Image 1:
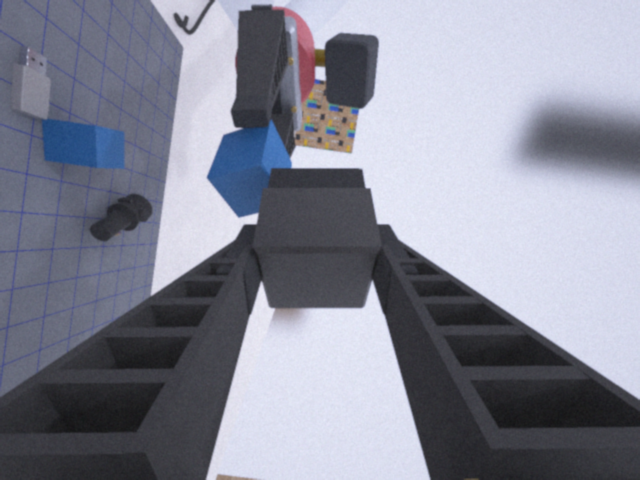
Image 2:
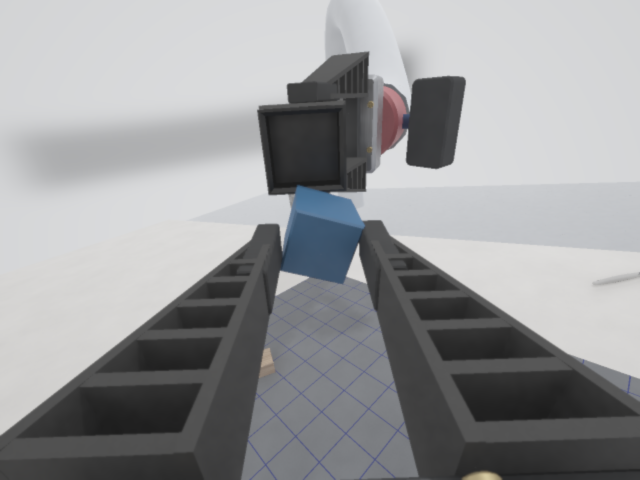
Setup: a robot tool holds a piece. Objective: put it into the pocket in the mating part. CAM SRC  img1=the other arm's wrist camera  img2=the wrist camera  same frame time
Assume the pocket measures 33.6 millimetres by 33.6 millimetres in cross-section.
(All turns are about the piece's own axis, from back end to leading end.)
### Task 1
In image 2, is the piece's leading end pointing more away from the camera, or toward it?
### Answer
away
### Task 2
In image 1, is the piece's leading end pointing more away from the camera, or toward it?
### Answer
toward
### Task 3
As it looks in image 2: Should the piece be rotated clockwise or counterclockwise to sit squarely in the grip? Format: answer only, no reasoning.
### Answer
counterclockwise
